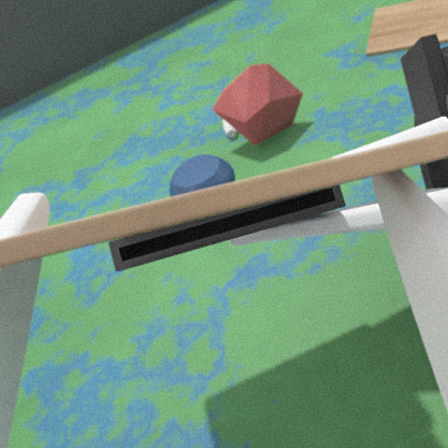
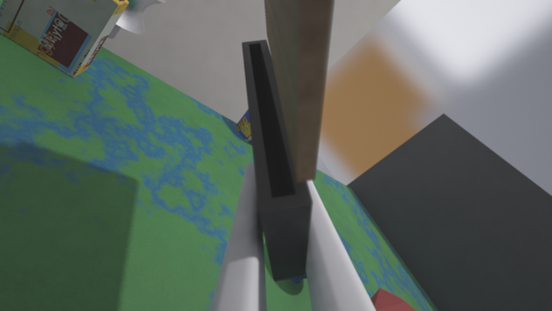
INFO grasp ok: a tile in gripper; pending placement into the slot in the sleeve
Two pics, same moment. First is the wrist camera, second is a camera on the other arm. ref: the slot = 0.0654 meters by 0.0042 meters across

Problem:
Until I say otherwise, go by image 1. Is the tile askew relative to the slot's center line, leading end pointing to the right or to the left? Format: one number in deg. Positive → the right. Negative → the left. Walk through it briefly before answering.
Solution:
Leading end at [224, 207]
50 mm back along its center line: [230, 202]
If it were straight, that would be at [230, 202]
The difference has a component of 0.1 px to the right
At about 5.42 px/mm, that's 0.1 / 5.42 = 0.0 mm
Its tail end leans asin(0.0 / 50) = 0° that way
Answer: 0

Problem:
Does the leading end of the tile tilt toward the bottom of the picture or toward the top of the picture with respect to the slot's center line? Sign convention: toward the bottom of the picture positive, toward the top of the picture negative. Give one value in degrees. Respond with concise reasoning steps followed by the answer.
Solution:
Leading end at [224, 207]
50 mm back along its center line: [230, 202]
If it were straight, that would be at [230, 202]
The difference has a component of 0.0 px toward the top of the picture
At about 5.42 px/mm, that's 0.0 / 5.42 = 0.0 mm
Its tail end leans asin(0.0 / 50) = 0° that way
Answer: 0

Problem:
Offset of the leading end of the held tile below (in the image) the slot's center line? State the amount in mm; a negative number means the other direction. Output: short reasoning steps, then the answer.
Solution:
Leading end at [224, 207], slot at [228, 224]
Gap along the axis ≈ 2.6 mm
Pushed straight in, it lands at [224, 207]
Its miss has a component of 16.4 px toward the top of the picture
Scale that way ≈ 3.4 px/mm
Offset = 16.4 / 3.4 = 4.8 mm
Answer: -4.8

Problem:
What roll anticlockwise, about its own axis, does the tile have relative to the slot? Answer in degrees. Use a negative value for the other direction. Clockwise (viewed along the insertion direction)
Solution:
-2

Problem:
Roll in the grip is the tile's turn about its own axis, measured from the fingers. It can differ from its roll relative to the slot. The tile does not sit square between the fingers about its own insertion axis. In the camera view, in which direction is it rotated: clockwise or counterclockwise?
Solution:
Counterclockwise

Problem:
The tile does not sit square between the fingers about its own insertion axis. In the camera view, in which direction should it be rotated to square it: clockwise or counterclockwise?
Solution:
Clockwise
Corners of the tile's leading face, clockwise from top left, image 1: [114, 228], [329, 176], [332, 186], [116, 239]
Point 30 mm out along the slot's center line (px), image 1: [232, 226]
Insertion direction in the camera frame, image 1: [-0.03, 0.09, 1.00]
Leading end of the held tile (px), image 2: [282, 81]
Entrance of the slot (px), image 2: [264, 92]
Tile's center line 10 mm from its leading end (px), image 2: [280, 41]
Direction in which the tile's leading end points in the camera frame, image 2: [0.06, 0.68, 0.73]
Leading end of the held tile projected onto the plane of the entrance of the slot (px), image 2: [282, 90]
